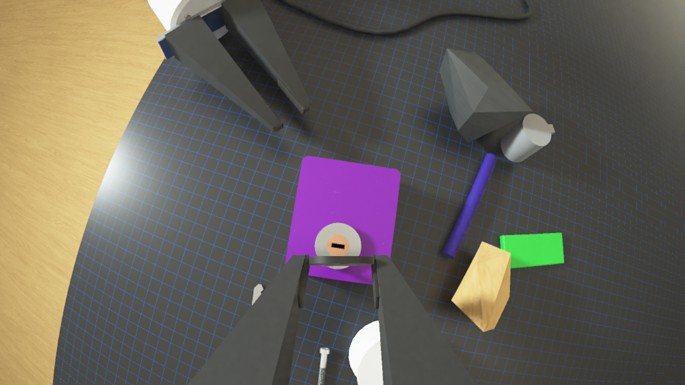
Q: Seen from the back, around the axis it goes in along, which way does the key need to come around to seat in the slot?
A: Clockwise
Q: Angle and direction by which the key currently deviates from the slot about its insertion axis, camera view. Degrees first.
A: 8° counterclockwise
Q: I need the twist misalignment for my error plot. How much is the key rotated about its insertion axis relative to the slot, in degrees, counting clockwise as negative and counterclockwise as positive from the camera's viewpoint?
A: 8°
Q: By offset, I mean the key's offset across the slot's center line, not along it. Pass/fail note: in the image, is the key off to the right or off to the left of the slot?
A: Off to the left
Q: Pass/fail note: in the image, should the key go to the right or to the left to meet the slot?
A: To the right
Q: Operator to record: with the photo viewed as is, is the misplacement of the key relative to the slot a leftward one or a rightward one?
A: Leftward
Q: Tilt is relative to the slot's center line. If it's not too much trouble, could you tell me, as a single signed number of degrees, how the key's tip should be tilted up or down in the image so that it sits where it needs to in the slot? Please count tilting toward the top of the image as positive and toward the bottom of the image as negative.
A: +5°
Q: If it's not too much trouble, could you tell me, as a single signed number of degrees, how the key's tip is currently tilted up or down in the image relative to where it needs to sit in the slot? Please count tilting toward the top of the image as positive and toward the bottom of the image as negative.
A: -5°
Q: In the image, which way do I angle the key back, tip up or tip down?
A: Tip up
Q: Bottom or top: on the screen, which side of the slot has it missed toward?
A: bottom
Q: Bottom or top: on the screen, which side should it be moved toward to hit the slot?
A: top
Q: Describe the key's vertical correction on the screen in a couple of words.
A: Move it up
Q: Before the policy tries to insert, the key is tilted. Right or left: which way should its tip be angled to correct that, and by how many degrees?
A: Right, 10 degrees
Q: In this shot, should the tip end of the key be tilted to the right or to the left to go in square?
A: It should be tilted to the right.
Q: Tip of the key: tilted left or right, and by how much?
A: Left by 10°
